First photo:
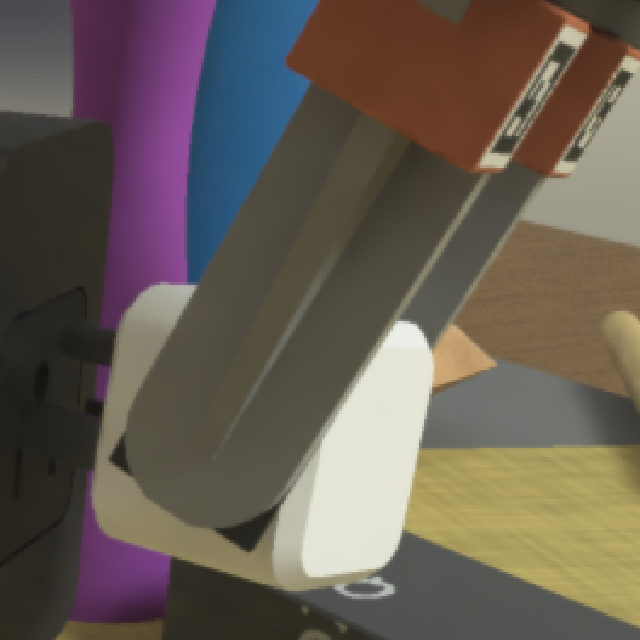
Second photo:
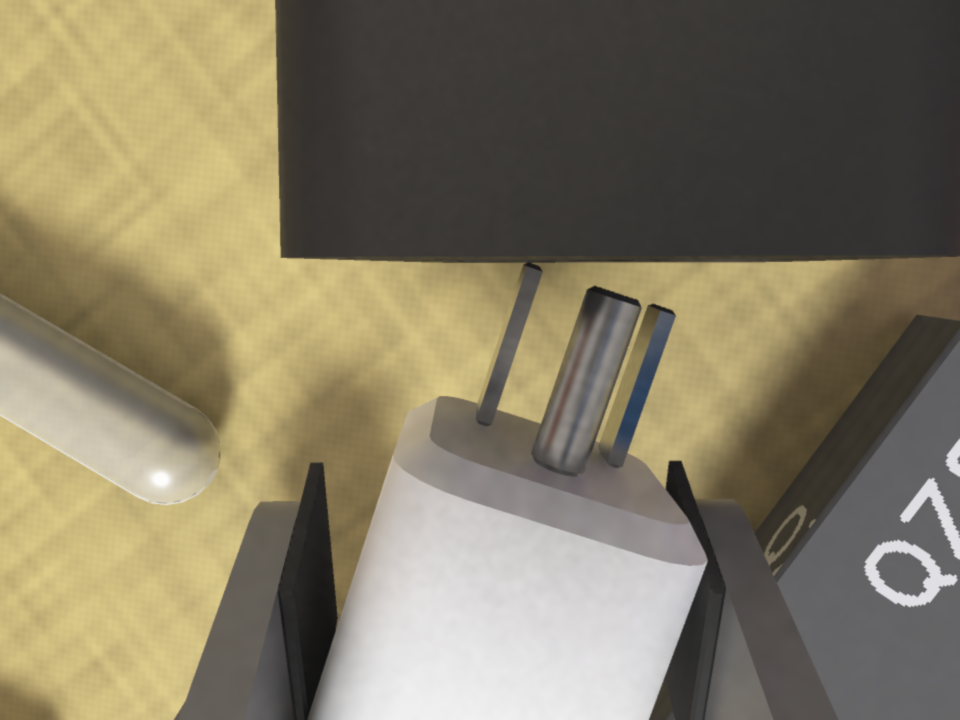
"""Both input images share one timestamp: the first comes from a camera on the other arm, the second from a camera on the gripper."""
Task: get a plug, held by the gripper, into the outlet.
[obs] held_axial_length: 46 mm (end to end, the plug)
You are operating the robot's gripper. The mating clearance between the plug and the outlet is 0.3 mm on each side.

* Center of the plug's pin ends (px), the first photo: [60, 383]
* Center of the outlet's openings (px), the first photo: [38, 425]
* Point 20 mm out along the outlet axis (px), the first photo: [186, 450]
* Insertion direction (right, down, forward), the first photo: [-0.89, -0.20, 0.40]
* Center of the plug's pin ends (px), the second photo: [606, 288]
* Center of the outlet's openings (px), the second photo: [602, 260]
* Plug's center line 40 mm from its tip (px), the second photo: [465, 698]
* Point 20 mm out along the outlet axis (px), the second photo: [600, 470]
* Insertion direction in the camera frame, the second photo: [0.00, -1.00, -0.10]
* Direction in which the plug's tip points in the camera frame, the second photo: [0.31, -0.94, -0.12]
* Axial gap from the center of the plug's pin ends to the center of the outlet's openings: 2.5 mm
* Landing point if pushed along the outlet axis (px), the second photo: [606, 260]
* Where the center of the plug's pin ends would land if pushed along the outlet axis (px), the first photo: [42, 380]
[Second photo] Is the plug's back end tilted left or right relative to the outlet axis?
Left
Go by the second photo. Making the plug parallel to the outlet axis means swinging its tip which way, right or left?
Left
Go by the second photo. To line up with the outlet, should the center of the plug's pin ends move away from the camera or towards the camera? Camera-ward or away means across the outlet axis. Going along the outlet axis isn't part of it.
Away
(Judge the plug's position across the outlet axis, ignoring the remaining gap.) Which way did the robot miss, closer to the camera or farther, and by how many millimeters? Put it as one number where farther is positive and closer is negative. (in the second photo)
-5.9 mm
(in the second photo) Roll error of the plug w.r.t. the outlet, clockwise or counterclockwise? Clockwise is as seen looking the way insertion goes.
Clockwise
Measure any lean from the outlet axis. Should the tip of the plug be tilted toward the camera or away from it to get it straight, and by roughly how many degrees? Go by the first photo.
Toward the camera, 18°
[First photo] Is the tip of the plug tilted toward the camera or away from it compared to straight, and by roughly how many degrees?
Away from the camera, 18°
